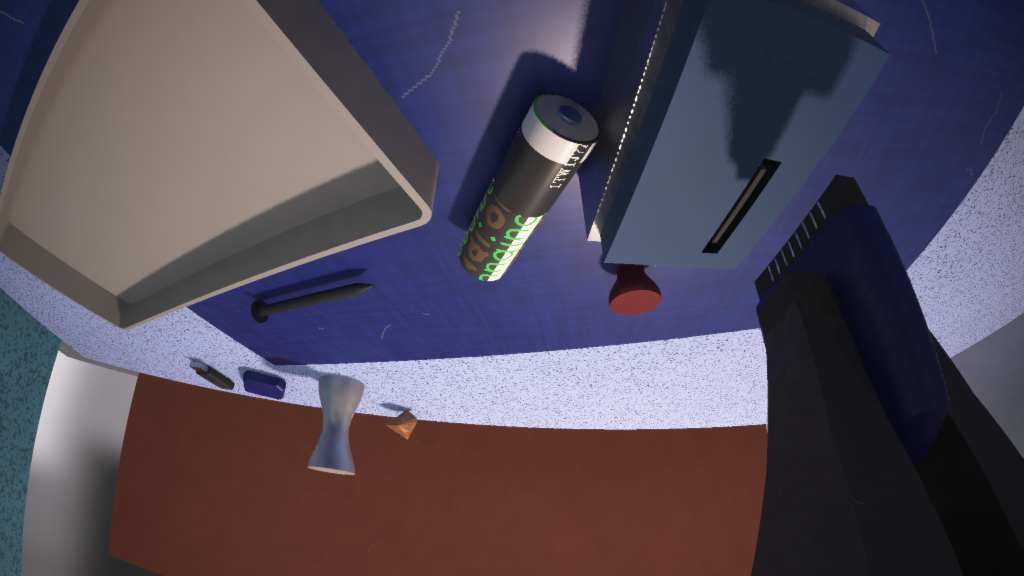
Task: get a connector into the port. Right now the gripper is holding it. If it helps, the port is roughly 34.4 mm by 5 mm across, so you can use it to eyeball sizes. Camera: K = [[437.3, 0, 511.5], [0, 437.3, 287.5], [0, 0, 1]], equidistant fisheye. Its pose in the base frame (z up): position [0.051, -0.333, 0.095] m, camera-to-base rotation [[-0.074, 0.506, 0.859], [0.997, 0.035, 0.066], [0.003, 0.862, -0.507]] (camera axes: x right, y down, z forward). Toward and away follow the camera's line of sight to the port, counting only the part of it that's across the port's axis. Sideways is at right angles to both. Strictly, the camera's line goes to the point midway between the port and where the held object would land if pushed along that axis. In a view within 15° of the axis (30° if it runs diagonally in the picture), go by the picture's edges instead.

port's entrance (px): [738, 211]
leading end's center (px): [799, 235]
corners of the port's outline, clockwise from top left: [763, 158], [782, 162], [717, 253], [700, 252]
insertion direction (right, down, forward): [0.00, -0.86, 0.51]
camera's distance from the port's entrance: 10.7 cm
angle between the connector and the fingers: 7.3°
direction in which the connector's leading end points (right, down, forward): [0.00, -0.86, 0.51]
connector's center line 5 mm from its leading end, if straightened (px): [808, 257]
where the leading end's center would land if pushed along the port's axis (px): [769, 168]
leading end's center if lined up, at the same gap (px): [761, 276]
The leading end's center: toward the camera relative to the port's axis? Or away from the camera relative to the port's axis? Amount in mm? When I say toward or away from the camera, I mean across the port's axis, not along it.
toward, 10.1 mm
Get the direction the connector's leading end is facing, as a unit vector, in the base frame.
[0.00, 0.00, -1.00]
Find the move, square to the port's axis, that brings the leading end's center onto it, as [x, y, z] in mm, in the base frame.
[14.7, -0.4, 0.0]
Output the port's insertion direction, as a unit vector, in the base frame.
[0.00, 0.00, -1.00]
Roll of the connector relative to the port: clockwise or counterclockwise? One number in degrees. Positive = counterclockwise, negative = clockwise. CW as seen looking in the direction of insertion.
4.3
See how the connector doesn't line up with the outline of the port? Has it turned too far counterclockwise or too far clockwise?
counterclockwise
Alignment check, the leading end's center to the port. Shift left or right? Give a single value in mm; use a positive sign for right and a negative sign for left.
-10.7
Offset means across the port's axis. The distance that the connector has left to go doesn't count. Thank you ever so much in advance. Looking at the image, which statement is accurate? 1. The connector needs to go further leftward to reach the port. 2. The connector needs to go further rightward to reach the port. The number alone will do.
1
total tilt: 0.3°
